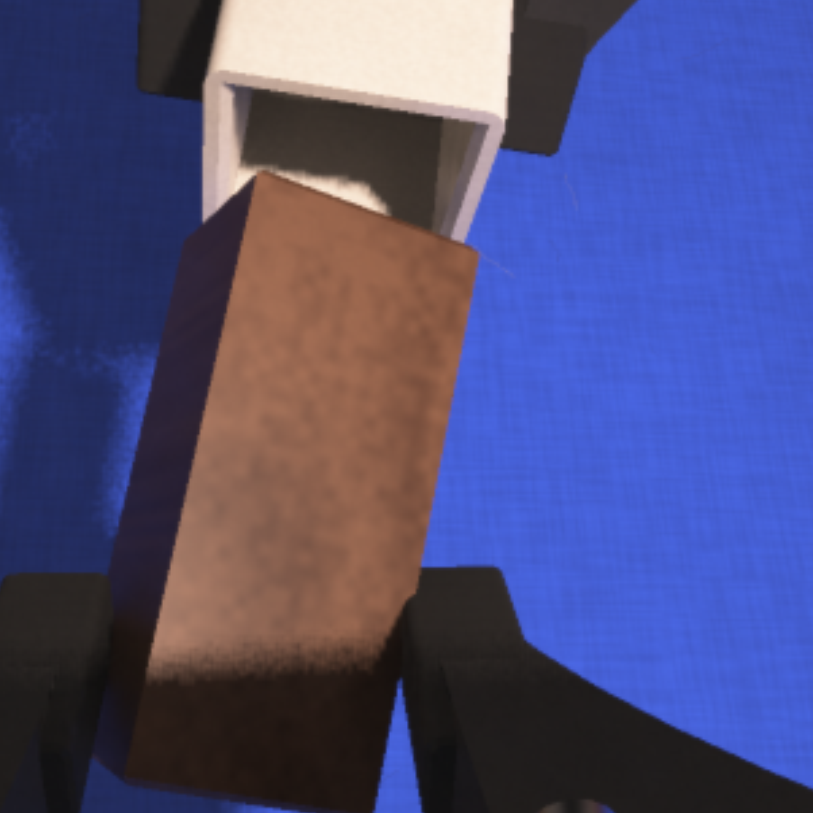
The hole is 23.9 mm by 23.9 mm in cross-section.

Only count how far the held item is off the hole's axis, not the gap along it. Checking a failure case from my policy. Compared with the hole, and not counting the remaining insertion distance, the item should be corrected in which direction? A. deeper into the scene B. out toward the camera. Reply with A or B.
A
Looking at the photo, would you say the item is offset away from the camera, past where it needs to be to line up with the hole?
No
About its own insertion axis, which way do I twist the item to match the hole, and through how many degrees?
Counterclockwise, through 20 degrees.
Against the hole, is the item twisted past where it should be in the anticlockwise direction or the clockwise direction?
clockwise
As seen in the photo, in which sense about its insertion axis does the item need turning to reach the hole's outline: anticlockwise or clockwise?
anticlockwise
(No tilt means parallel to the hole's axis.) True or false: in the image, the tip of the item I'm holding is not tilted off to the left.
True
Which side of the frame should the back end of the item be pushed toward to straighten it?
Right
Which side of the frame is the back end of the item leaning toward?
Left
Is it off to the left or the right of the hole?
left
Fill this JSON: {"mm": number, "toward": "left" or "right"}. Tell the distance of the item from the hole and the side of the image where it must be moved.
{"mm": 1, "toward": "right"}
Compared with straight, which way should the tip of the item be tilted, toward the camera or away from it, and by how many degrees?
Away from the camera, 16°
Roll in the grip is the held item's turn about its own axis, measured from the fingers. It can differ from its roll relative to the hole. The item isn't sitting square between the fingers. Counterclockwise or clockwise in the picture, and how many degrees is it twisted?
Clockwise, 22°
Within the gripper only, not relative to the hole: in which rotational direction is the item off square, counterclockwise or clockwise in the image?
Clockwise
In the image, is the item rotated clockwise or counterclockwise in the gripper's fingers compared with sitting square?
clockwise
